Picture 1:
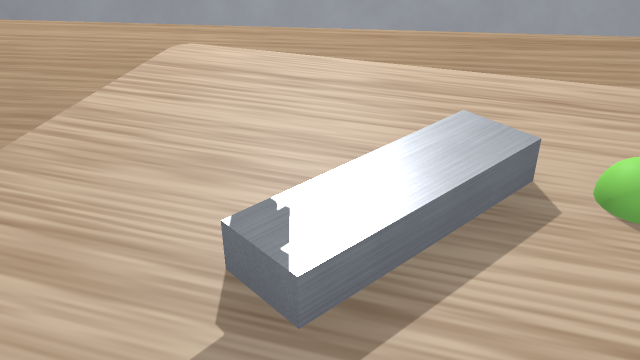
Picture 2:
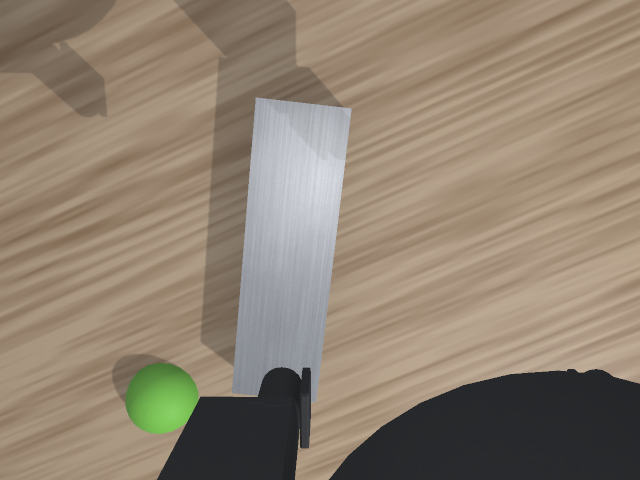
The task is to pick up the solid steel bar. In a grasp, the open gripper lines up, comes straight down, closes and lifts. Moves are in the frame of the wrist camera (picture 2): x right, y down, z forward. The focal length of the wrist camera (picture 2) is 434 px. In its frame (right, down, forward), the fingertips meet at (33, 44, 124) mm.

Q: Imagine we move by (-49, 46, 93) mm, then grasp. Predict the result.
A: The fingers miss it, and close on air.
